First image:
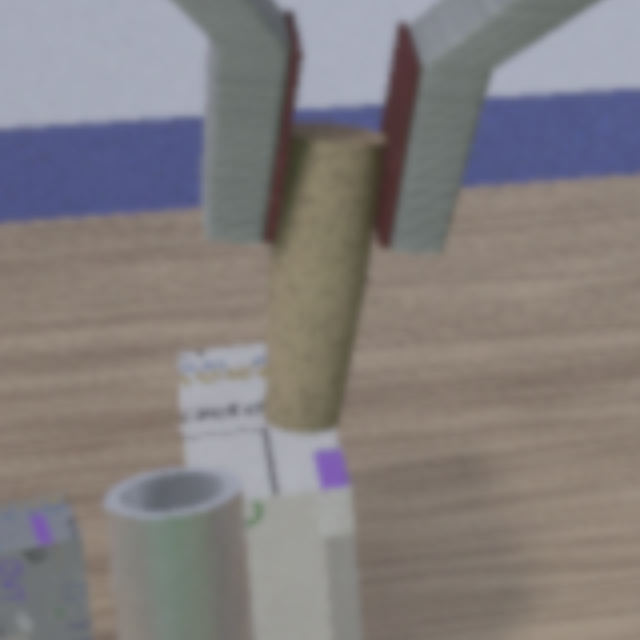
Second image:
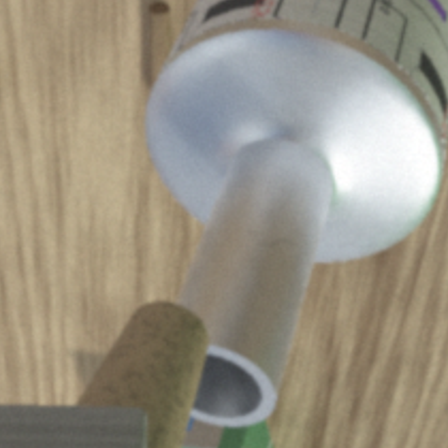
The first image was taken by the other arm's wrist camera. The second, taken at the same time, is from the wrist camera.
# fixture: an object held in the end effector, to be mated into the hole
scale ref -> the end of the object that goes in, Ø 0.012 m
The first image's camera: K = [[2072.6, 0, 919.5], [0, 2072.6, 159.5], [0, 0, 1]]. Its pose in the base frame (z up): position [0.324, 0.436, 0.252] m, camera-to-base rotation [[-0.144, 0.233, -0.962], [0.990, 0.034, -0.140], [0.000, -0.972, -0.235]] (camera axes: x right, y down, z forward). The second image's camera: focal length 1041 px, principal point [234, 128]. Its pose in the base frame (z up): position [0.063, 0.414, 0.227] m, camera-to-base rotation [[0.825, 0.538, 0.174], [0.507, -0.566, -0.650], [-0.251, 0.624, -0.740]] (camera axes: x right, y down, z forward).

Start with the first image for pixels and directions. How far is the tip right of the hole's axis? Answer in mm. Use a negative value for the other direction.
15.8

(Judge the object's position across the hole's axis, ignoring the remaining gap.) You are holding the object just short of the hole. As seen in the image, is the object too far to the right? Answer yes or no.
Yes

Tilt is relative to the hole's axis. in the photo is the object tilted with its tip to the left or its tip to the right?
left

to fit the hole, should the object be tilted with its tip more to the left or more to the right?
right

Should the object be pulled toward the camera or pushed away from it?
pulled
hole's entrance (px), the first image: [173, 491]
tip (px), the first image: [301, 421]
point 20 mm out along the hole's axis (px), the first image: [159, 337]
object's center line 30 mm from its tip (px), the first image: [327, 193]
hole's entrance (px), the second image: [212, 386]
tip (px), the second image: [169, 334]
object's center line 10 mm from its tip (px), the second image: [141, 398]
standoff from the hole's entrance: 5.7 mm
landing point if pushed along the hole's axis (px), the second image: [184, 295]
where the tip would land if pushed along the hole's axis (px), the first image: [304, 463]

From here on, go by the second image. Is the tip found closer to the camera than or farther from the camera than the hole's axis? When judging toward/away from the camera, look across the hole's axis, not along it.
closer

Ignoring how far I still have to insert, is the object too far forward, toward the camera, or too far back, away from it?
It's too far forward.
